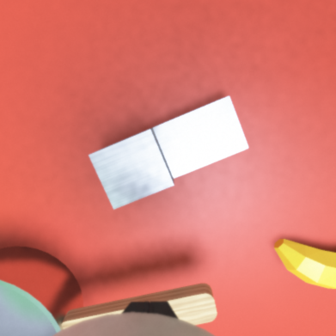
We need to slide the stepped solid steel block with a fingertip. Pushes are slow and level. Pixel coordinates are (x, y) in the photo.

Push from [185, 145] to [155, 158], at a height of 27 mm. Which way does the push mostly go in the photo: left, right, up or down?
left

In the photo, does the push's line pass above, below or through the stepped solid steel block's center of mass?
Through it

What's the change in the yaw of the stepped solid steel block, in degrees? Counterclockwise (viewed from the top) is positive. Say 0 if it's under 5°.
0
